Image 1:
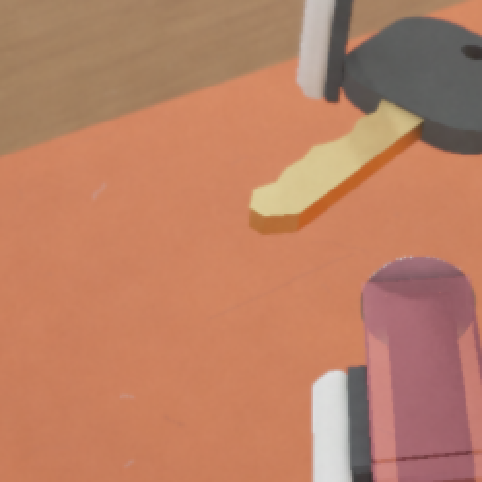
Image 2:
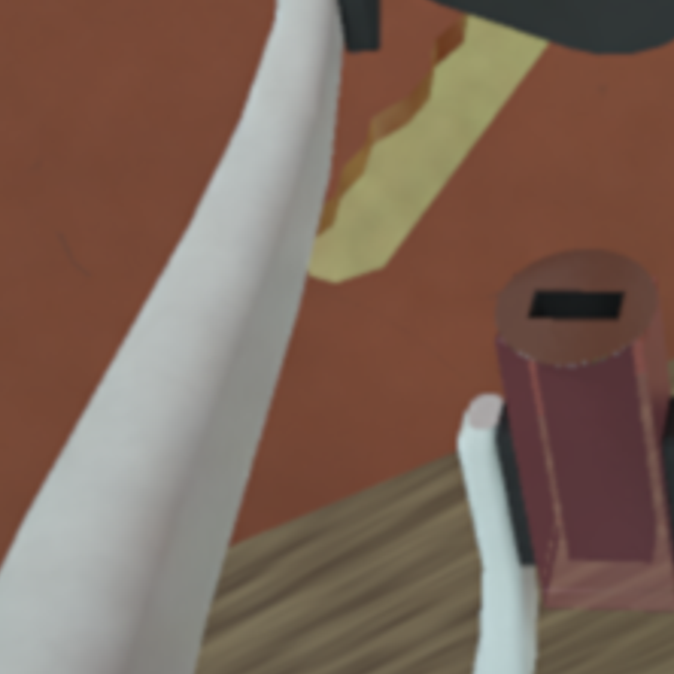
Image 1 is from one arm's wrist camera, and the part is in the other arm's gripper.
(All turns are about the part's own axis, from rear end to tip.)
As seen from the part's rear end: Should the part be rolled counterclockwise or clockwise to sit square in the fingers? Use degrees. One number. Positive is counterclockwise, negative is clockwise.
1
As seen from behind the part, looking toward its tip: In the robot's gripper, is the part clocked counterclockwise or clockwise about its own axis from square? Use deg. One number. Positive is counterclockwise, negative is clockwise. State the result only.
-1
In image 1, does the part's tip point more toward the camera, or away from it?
Toward
